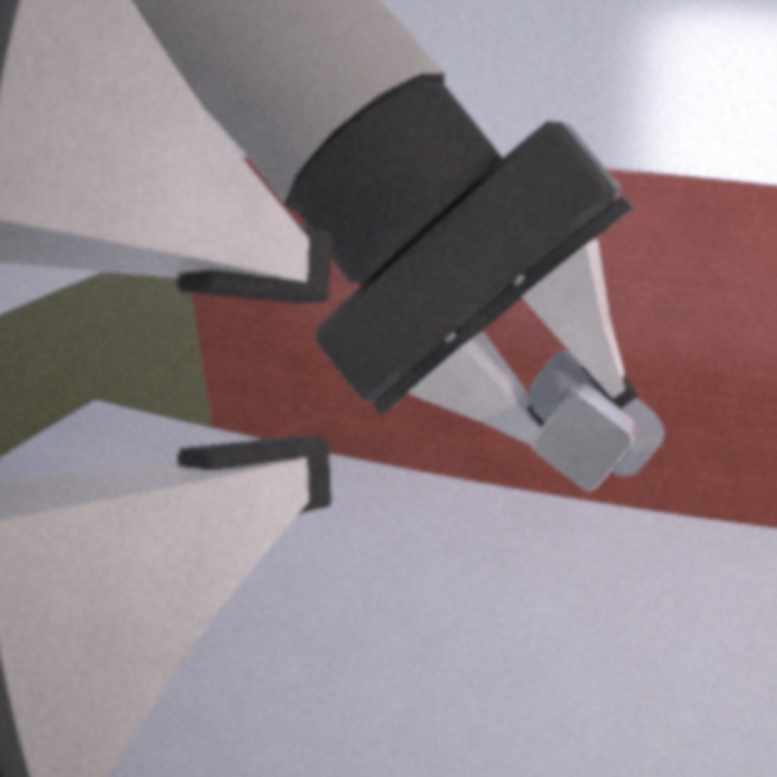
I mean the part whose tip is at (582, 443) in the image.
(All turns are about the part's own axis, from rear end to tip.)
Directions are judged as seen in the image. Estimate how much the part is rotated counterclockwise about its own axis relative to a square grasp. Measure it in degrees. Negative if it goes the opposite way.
+14

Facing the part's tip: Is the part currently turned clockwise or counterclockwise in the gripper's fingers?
Counterclockwise
